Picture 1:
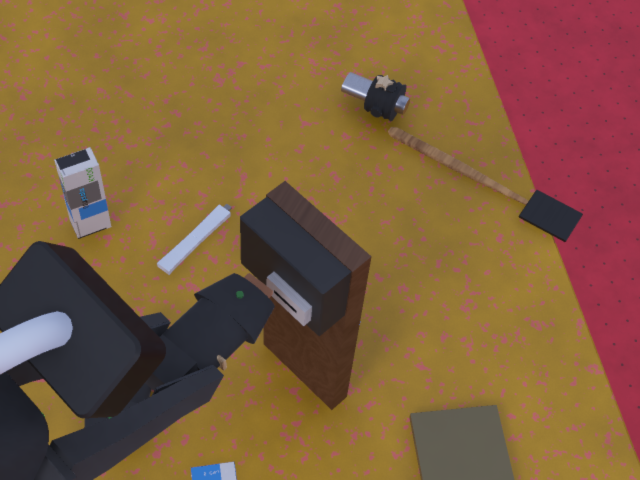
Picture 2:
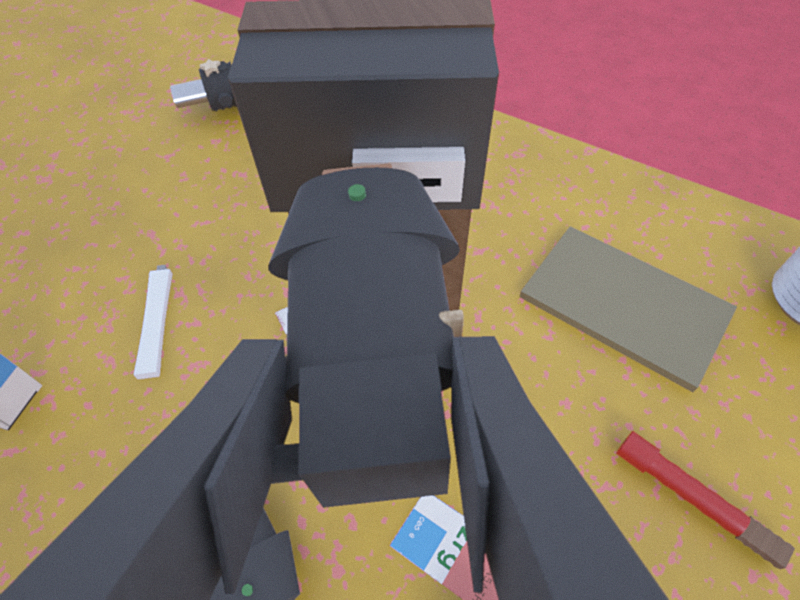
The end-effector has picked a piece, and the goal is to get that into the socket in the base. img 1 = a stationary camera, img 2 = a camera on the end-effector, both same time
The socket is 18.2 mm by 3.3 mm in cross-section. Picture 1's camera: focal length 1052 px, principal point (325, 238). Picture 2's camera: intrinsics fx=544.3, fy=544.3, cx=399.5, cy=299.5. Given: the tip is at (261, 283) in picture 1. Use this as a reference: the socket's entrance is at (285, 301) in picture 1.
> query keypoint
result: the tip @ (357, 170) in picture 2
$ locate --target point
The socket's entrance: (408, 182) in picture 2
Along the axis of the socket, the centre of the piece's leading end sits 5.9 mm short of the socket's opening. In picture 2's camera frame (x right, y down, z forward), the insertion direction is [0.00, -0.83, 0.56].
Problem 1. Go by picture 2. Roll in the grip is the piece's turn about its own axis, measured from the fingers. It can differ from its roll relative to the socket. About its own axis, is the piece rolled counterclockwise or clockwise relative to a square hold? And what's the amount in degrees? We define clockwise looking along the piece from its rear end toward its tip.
2 degrees counterclockwise
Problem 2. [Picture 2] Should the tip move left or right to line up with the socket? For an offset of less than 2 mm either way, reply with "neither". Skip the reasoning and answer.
Right
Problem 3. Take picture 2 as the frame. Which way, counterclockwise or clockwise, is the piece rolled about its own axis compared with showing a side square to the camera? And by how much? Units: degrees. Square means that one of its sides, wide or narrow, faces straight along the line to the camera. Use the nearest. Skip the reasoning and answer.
3 degrees counterclockwise
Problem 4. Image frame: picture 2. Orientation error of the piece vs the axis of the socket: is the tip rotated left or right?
Left
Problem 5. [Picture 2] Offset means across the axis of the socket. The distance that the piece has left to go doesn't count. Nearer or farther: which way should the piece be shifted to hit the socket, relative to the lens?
Farther
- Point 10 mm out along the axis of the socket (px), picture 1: (271, 312)
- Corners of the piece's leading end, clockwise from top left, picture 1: (249, 272), (272, 290), (272, 293), (249, 275)
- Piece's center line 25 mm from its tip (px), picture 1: (229, 313)
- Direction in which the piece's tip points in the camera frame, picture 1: [0.65, -0.62, 0.44]
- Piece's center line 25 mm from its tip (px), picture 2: (363, 245)
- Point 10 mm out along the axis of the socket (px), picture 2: (409, 209)
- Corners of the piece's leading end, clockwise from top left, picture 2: (324, 170), (389, 163), (390, 171), (325, 177)
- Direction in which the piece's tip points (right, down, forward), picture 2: [-0.09, -0.83, 0.55]
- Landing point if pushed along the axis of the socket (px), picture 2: (358, 155)
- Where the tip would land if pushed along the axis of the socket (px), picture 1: (269, 276)
